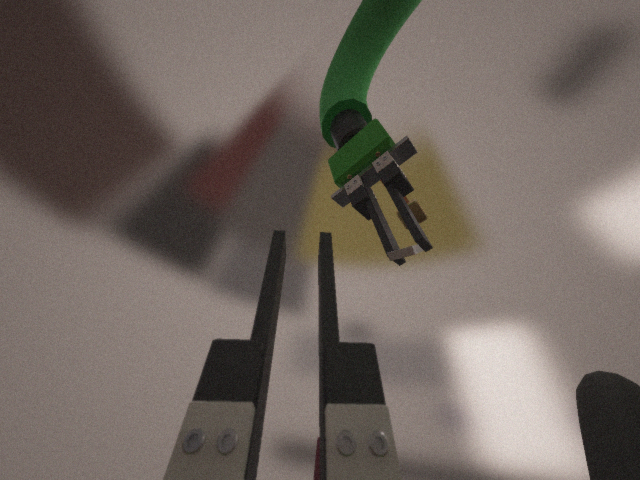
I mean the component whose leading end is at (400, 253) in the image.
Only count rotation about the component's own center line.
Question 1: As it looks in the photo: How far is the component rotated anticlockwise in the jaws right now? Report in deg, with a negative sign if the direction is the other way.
-13.3
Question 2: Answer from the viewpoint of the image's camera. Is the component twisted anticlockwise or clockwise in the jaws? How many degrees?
Clockwise, 13.3 deg
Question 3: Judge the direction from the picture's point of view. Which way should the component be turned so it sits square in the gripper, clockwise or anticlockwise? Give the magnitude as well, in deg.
Anticlockwise, 13.3 deg
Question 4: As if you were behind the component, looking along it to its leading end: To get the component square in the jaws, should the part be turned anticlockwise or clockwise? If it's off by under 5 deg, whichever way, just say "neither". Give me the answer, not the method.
Clockwise
